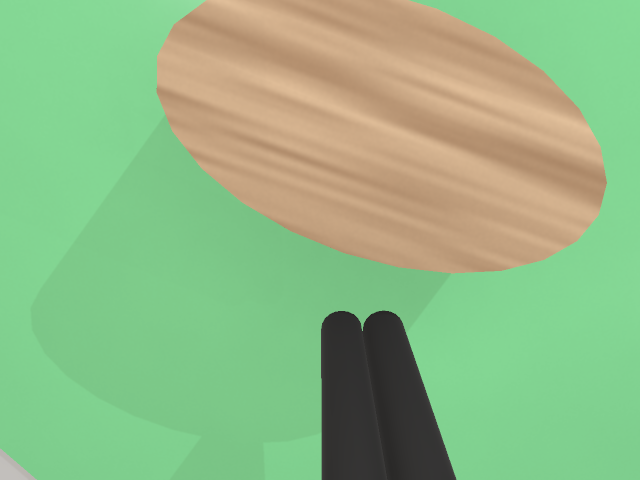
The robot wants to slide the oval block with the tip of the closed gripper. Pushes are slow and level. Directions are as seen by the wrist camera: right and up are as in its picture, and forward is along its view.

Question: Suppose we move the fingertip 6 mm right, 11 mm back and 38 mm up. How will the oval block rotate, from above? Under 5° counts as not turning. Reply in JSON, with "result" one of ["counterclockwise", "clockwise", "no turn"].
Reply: {"result": "counterclockwise"}
